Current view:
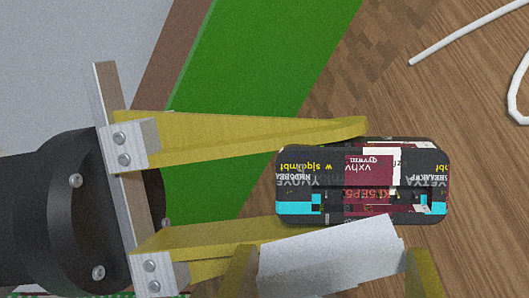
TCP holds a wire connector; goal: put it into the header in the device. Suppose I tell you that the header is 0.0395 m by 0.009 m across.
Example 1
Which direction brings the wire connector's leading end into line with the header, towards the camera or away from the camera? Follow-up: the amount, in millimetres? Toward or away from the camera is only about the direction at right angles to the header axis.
Towards, 5.6 mm

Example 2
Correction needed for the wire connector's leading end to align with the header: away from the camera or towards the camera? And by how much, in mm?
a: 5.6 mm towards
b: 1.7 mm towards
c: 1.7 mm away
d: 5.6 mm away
a

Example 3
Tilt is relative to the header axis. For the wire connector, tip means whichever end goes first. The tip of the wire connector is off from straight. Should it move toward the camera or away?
away

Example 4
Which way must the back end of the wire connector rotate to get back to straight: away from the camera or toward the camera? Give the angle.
Toward the camera, 5°

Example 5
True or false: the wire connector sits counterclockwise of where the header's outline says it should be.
True.

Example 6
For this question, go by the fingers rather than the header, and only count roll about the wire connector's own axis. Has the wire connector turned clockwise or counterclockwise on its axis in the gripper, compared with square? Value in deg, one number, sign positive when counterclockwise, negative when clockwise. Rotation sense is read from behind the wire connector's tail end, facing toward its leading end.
13

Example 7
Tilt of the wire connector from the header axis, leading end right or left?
Left

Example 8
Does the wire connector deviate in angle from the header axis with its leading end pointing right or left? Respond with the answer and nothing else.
Left
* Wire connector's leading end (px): [327, 240]
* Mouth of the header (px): [372, 198]
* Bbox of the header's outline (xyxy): [311, 185, 432, 212]
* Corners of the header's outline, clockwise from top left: [311, 185], [432, 185], [431, 212], [311, 211]
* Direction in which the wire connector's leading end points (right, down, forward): [-0.09, -0.22, 0.97]
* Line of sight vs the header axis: 22 degrees
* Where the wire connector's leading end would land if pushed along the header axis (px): [326, 222]
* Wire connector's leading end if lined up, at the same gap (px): [376, 214]
